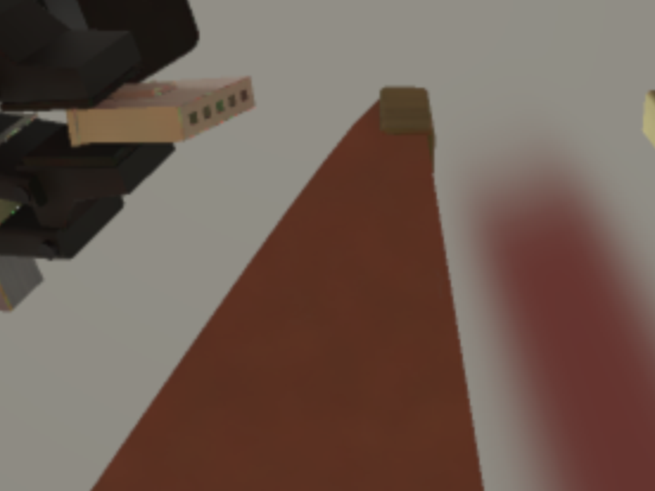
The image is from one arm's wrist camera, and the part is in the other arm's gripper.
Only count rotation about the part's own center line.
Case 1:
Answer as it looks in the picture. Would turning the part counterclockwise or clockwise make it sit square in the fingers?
Counterclockwise

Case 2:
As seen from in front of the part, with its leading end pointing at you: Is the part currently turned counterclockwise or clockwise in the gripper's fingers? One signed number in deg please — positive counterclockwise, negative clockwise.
-15.3

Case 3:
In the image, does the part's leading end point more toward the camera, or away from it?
Toward

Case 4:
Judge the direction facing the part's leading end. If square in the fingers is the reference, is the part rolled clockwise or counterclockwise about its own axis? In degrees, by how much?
15.3° clockwise

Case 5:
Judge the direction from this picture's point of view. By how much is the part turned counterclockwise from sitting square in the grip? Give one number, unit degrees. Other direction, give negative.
-15.3
